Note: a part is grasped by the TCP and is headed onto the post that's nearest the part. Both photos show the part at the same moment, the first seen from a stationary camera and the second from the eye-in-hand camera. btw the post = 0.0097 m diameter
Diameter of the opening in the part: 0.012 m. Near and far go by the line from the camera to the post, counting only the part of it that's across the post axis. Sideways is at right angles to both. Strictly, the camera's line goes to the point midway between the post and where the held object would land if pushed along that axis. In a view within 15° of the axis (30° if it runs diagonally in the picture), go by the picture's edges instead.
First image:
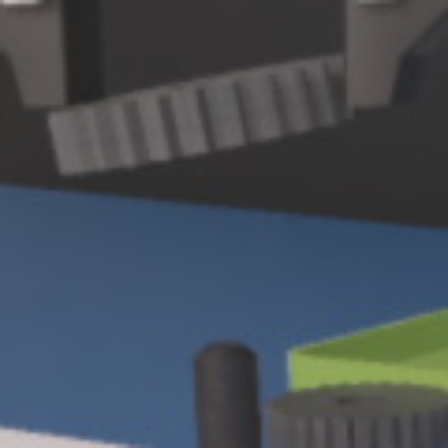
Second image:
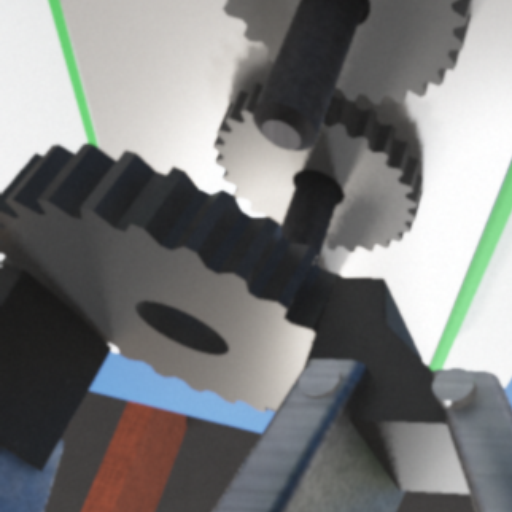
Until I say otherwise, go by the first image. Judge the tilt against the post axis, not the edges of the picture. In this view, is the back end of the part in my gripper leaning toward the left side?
Yes

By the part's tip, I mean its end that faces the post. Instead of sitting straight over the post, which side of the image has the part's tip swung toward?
Right

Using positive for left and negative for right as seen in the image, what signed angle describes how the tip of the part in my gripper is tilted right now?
-9.4°

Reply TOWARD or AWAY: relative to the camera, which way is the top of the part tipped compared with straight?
AWAY

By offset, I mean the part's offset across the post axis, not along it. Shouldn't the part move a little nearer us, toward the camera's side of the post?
Yes

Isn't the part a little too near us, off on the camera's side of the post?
No
